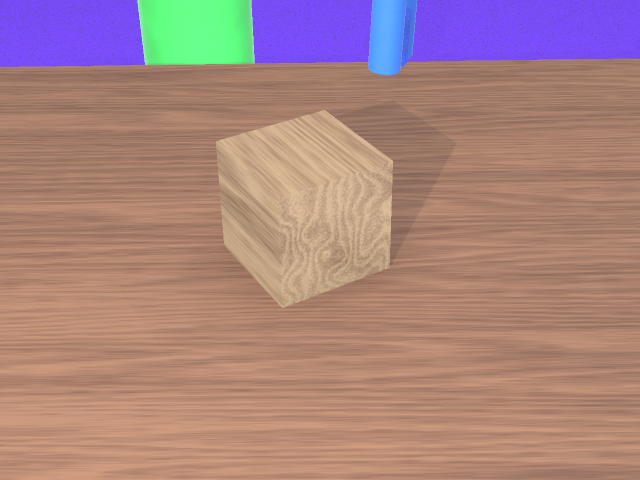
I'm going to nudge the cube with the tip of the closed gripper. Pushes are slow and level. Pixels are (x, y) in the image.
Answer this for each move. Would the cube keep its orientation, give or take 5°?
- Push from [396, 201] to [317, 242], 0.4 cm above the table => Yes.
